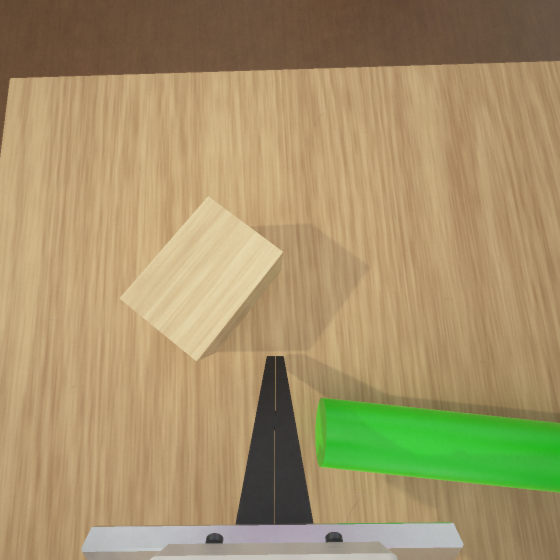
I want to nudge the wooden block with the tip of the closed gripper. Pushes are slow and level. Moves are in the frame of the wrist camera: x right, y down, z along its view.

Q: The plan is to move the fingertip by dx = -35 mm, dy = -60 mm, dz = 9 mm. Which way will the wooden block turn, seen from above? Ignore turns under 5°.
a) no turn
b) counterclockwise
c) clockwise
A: b
